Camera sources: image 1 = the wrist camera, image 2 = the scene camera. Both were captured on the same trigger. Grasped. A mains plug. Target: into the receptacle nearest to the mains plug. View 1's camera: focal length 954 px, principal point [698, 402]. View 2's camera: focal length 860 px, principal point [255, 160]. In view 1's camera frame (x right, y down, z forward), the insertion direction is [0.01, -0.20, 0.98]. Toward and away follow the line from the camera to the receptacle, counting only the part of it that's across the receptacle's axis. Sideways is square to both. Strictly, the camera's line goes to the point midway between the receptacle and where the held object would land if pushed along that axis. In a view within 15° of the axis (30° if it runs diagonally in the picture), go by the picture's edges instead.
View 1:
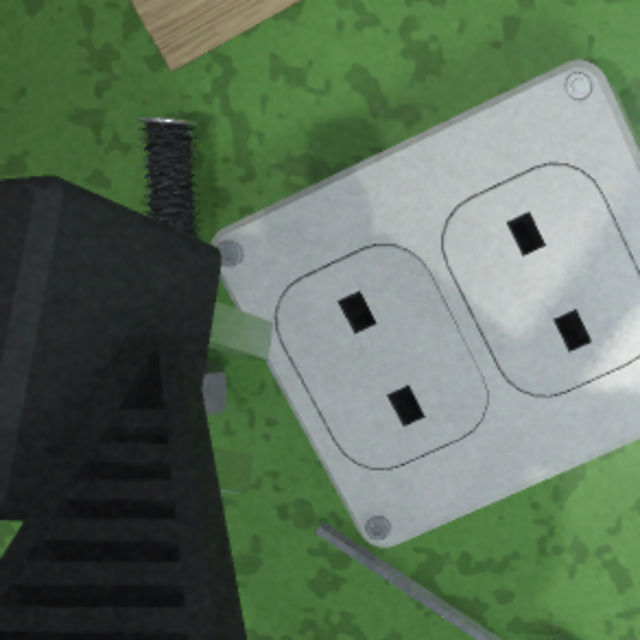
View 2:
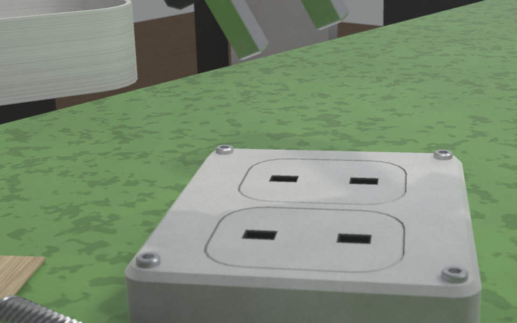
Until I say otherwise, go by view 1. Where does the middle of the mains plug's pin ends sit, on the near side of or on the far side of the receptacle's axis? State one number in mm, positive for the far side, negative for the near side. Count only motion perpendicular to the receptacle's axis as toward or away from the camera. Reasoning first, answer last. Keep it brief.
View 1: leading end at [253, 407], receptacle at [381, 359]
View 2: leading end at [293, 38], receptacle at [306, 236]
Let g be the gap along the axis, d the offset away from view 1's camera, and s the offset downward in view 1
s ≈ -1.6 mm
In view 1 it looks 21.4 mm out along the axis: 0.36 g + 0.93 d + 0.01 s = 21.4
In view 2 it looks 41.4 mm out along the axis: 0.92 g - 0.39 d - 0.05 s = 41.4
Solving: g = 47.0 mm, d = 4.8 mm
=> 4.8
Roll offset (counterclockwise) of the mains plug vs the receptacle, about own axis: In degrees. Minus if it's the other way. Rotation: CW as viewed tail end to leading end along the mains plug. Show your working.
Across its leading end, its midline runs from [240, 493] to [265, 323]
Matched to the receptacle, that would run from [271, 486] to [236, 331]
So it's rolled about 24° clockwise
=> -24
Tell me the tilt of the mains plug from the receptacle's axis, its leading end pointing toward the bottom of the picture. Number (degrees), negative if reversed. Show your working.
Leading end at [253, 407]
30 mm back along its center line: [89, 366]
If it were straight, that would be at [147, 453]
The difference has a component of 105.1 px toward the top of the picture
At about 7.73 px/mm, that's 105.1 / 7.73 = 13.6 mm
Its tail end leans asin(13.6 / 30) = 27° that way, so its leading end points toward the bottom of the picture
=> 27
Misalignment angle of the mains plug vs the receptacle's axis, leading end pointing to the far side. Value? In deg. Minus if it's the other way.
-7
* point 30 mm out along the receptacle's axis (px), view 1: [325, 385]
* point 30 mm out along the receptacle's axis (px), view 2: [304, 111]
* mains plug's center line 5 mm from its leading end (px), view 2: [281, 17]
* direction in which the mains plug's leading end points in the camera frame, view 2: [0.49, 0.82, 0.29]
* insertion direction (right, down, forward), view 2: [0.03, 0.95, 0.31]
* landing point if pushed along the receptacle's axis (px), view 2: [296, 244]
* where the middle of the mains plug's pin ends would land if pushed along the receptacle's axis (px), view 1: [358, 361]
